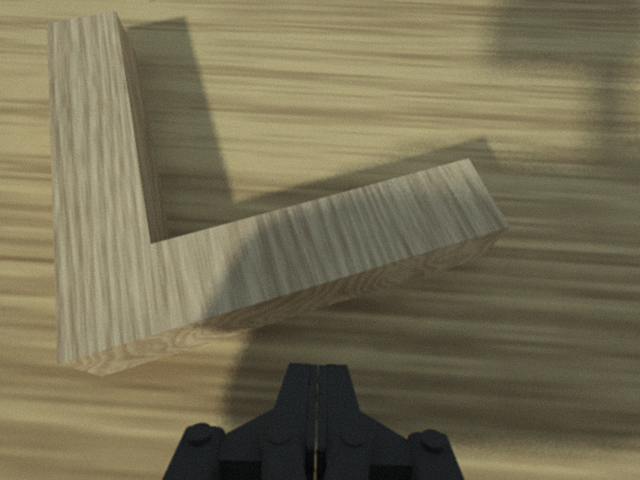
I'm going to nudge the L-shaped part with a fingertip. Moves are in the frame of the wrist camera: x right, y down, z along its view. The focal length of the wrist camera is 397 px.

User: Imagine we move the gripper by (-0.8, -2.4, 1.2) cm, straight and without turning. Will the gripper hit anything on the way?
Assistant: Yes.
